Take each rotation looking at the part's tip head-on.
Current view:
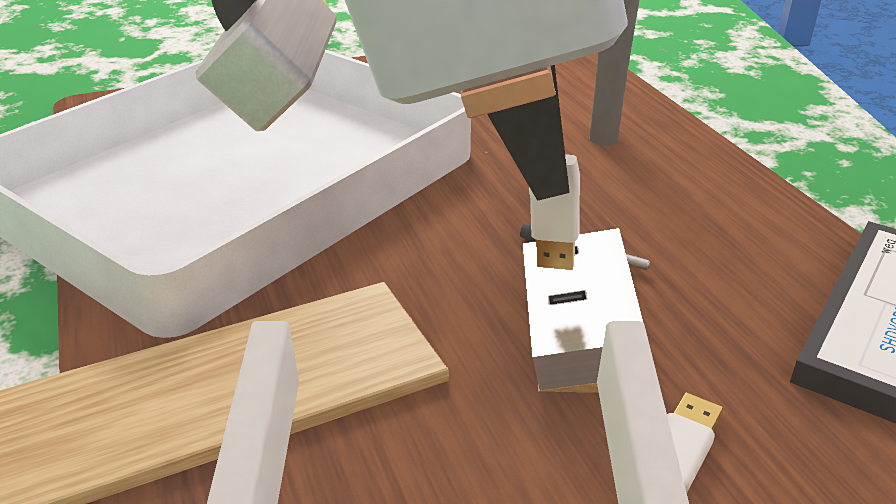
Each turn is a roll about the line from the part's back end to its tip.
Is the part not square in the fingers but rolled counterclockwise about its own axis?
yes
